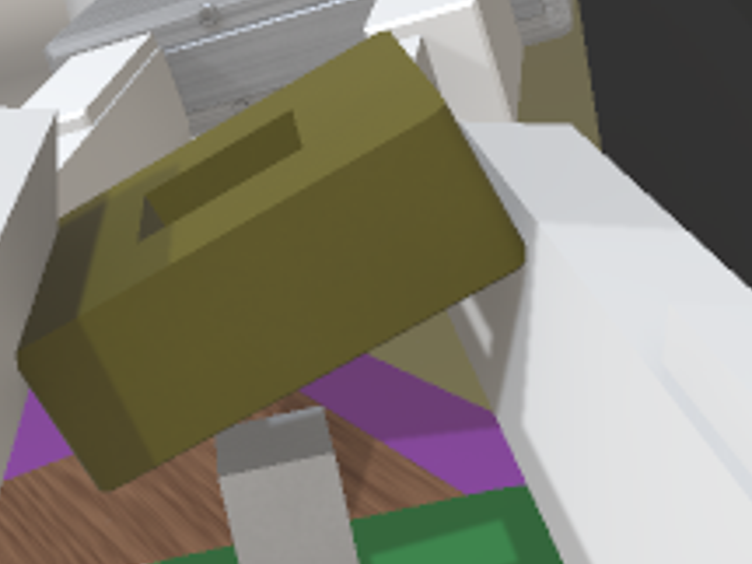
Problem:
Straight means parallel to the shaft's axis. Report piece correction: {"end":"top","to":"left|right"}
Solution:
{"end":"top","to":"right"}
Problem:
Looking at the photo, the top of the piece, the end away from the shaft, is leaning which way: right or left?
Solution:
left
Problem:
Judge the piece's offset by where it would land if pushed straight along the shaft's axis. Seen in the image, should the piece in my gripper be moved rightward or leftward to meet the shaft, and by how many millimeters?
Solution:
Leftward, 5.2 mm
